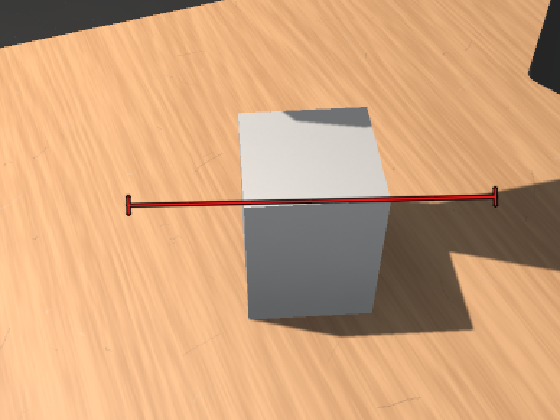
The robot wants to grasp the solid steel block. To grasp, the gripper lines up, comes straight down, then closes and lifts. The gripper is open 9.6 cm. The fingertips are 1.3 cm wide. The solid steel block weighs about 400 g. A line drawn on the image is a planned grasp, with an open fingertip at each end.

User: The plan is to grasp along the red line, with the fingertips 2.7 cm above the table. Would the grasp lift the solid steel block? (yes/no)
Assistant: yes
